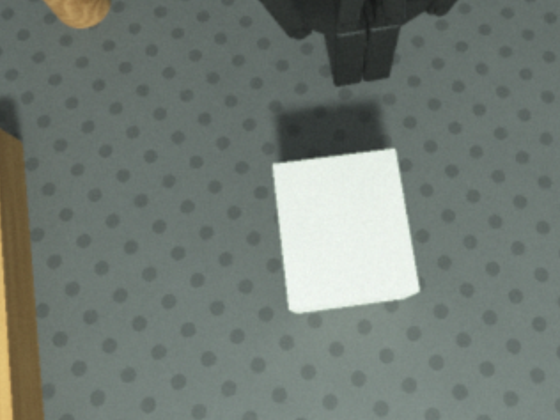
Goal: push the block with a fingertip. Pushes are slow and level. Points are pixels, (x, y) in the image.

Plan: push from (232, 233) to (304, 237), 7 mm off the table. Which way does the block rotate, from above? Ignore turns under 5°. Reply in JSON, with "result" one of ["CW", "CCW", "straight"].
{"result": "straight"}
